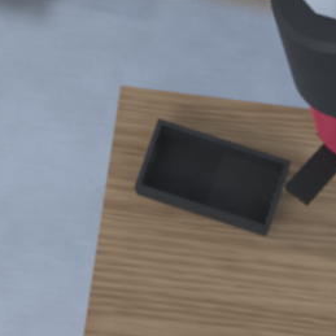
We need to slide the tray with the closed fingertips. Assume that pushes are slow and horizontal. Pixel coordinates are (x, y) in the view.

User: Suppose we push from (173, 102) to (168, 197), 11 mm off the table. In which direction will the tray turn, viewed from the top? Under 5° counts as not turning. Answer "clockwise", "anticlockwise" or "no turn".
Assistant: anticlockwise
